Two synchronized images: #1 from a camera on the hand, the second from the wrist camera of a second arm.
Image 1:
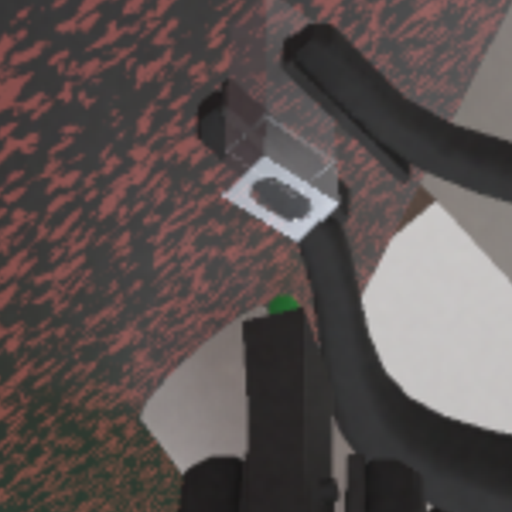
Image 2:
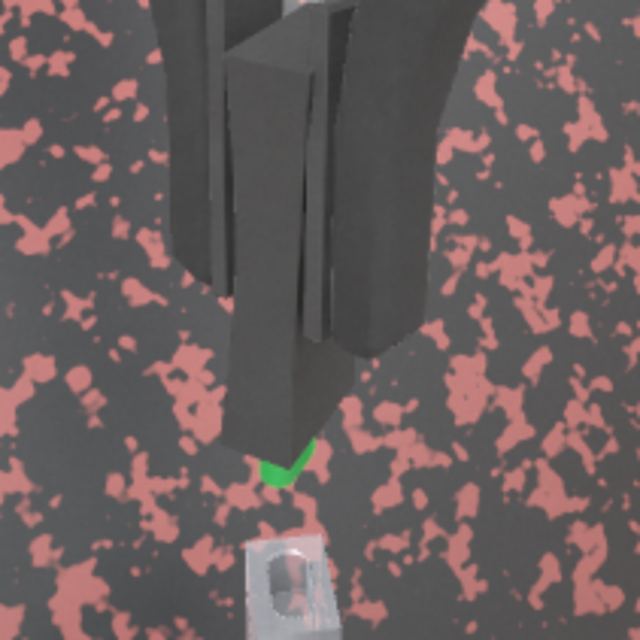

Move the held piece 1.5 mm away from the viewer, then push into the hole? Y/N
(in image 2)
No. Roll the held piece 34.4 degrees anticlockwise, as seen from its back end. Then make that move, and push it straight in.

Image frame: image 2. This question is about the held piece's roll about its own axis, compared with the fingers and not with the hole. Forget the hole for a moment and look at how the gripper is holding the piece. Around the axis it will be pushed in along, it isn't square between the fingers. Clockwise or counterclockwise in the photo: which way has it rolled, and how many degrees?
counterclockwise, 15.4 degrees

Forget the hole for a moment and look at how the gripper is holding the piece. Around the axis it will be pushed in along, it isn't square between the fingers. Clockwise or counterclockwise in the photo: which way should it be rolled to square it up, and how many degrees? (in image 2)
clockwise, 15.4 degrees

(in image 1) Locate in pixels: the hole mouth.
(281, 199)

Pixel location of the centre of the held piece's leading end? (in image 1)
(287, 317)

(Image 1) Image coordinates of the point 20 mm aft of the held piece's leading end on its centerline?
(291, 469)

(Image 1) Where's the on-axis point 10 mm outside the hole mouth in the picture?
(281, 259)

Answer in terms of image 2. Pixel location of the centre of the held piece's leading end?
(287, 463)

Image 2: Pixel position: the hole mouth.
(291, 583)

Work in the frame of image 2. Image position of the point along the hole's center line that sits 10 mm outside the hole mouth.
(291, 510)

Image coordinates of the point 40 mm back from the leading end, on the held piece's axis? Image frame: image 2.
(307, 52)

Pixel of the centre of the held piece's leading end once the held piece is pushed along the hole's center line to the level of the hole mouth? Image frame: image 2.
(286, 594)

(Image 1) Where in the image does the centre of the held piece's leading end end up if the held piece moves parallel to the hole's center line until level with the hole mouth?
(286, 208)
